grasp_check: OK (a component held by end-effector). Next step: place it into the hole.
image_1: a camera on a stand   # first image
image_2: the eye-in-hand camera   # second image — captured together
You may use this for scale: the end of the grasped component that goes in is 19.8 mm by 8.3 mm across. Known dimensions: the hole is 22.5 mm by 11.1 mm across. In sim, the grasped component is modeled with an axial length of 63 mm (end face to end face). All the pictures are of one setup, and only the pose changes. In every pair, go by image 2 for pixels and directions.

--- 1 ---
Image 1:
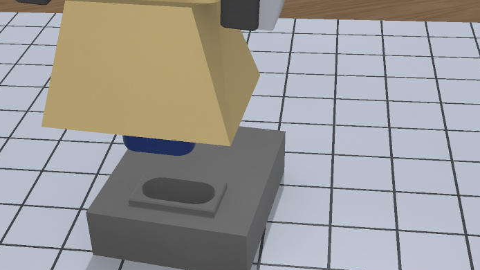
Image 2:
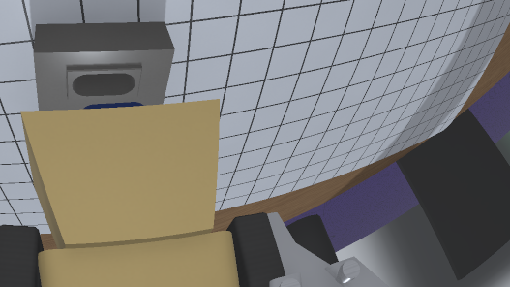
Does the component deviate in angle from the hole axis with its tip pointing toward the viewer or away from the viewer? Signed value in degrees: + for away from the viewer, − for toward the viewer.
1
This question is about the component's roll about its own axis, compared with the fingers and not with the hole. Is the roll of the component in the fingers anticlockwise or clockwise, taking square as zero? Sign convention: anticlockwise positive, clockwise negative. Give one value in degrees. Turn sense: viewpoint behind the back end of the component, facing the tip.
0
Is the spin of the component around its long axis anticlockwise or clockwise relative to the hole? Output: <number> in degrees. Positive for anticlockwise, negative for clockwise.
1
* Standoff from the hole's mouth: 23.4 mm

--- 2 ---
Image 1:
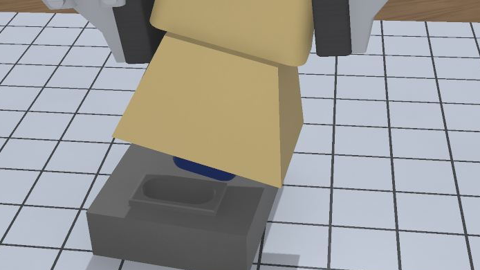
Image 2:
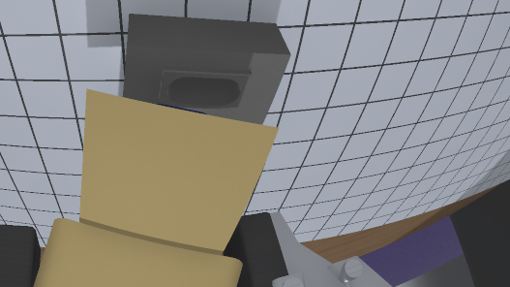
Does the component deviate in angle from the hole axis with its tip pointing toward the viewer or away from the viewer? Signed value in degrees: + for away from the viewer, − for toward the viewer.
4
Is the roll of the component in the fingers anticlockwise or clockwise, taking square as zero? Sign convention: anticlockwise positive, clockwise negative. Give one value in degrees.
0
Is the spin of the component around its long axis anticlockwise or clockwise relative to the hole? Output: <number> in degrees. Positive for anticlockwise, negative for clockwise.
0
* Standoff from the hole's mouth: 6.0 mm

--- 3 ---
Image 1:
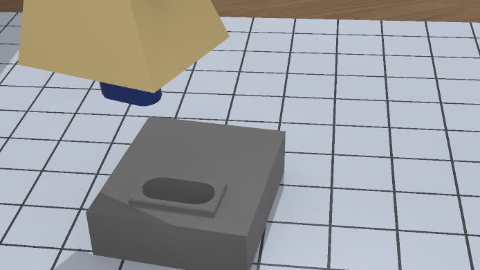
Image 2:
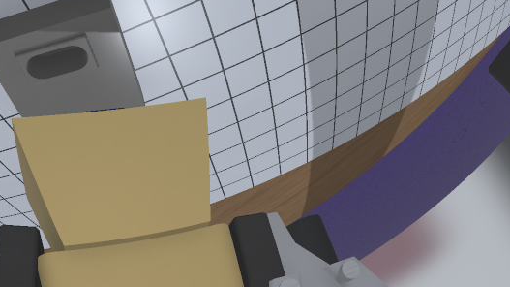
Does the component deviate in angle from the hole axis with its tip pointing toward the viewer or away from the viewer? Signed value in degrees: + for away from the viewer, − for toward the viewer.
2
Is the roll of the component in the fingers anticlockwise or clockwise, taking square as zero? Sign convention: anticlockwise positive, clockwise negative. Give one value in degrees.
0
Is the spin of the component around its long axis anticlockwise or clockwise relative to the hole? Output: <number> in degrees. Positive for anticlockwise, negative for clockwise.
-18
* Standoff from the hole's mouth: 28.5 mm

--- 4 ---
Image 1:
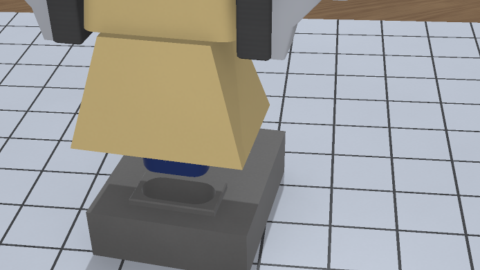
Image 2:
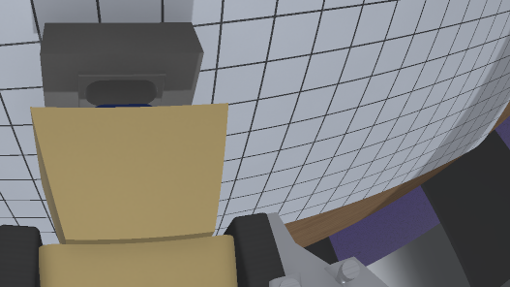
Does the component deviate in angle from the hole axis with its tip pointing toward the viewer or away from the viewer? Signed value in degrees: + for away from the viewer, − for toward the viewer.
0
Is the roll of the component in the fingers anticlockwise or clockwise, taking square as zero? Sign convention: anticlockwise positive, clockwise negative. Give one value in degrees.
0
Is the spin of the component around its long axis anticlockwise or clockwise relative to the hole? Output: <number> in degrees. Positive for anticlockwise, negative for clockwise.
0
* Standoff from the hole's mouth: 8.4 mm
